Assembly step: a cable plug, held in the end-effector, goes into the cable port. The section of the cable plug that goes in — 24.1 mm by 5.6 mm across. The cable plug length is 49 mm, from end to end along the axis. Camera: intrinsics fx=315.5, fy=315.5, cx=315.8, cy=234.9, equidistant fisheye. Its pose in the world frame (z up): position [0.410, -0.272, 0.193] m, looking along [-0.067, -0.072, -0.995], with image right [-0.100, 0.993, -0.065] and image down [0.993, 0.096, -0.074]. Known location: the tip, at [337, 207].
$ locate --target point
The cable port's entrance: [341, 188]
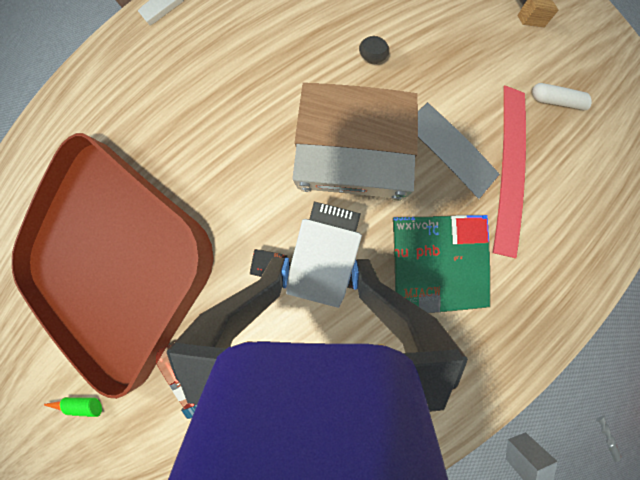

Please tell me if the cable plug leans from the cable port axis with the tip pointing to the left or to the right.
right
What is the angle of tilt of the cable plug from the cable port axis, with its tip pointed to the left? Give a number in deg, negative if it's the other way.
-9.3
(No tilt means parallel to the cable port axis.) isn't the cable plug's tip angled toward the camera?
yes
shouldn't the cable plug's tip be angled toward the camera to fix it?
no
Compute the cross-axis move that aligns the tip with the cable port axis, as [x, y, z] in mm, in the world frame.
[0.0, 1.1, -2.2]
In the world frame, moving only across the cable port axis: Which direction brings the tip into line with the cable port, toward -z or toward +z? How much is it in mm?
Can't tell exactly from this view: probably between 8 mm -z and 2 mm +z. A closer look or another angle would help.
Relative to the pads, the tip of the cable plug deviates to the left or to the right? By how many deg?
right, 13.8°
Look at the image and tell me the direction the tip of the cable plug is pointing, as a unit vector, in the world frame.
[-0.98, 0.16, 0.15]
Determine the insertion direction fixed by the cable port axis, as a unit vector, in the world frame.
[-1.00, 0.00, 0.00]
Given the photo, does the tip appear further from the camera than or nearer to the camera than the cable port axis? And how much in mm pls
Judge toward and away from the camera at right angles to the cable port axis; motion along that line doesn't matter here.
Can't tell exactly from this view: probably between 10 mm nearer and 0 mm. A closer look or another angle would help.
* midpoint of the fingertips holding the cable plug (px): [320, 266]
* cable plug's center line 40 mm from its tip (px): [317, 283]
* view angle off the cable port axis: 77.2°
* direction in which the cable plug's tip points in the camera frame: [0.25, -0.96, -0.09]
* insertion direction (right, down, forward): [0.10, -0.99, 0.07]
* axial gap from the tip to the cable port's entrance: 10 mm
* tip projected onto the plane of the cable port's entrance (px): [339, 187]
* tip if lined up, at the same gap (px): [339, 208]
